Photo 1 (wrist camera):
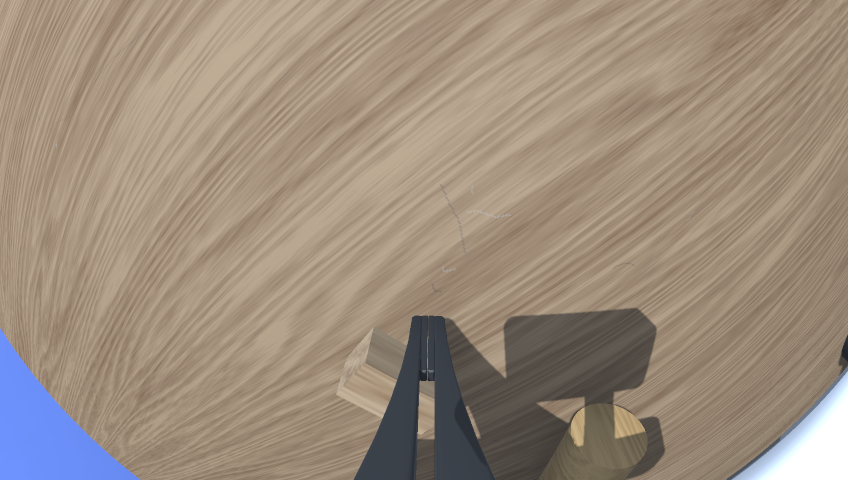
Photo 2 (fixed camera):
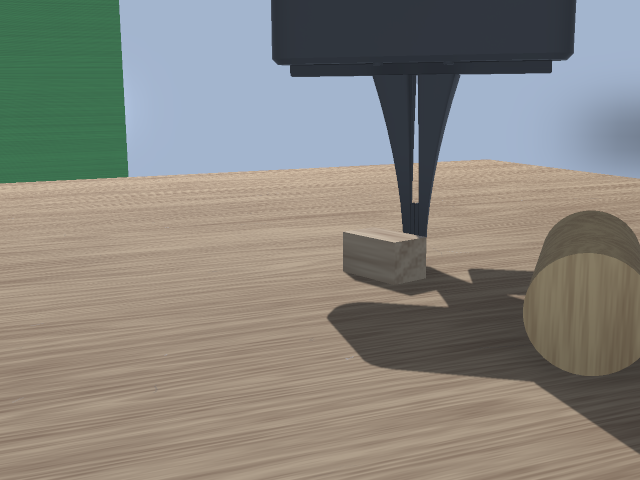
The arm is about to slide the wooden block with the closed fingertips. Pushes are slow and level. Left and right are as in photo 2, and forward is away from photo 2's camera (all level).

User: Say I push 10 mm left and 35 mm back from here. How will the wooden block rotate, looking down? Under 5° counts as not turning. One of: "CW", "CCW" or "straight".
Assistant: CW
